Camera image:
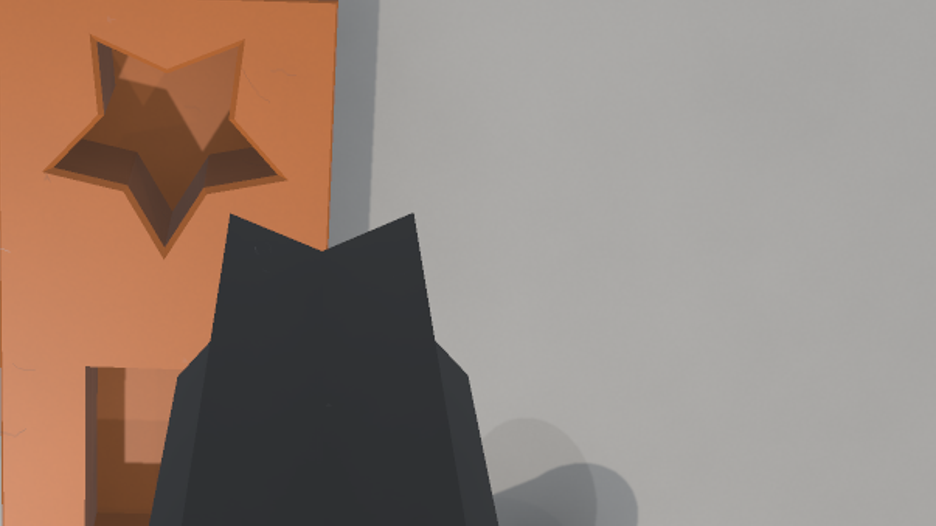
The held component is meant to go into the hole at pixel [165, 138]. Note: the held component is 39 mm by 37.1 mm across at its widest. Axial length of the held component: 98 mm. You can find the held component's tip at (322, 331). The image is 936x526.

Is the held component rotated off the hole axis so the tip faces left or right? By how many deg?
0°
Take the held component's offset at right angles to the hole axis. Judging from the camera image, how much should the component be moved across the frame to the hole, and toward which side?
27 mm toward the left
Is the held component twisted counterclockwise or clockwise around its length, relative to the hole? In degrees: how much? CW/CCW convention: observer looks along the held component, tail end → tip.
Counterclockwise, 2°
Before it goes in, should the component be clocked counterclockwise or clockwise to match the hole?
clockwise
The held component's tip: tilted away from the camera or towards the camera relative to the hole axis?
Away
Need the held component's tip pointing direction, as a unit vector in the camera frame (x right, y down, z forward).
[0.00, -0.23, 0.97]
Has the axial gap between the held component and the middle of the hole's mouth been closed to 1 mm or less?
No
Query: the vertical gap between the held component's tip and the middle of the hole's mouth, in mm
84 mm
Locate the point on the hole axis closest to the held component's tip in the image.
(117, 328)
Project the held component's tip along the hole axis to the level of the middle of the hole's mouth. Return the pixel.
(319, 140)
